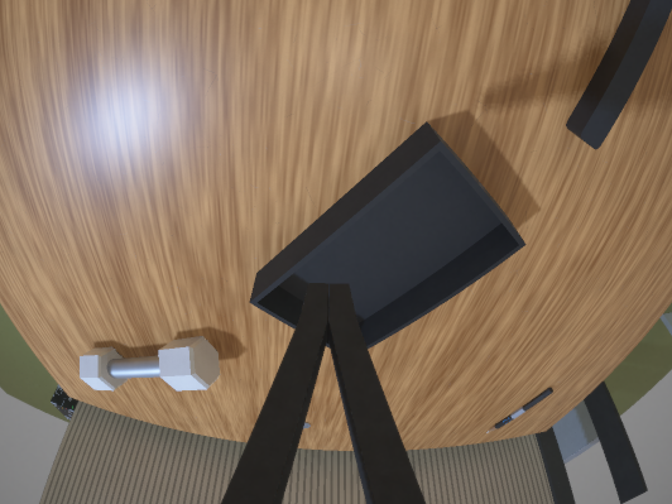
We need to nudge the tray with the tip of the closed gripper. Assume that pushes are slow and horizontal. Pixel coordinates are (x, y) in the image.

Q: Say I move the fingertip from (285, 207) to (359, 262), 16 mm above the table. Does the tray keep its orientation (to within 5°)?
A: No
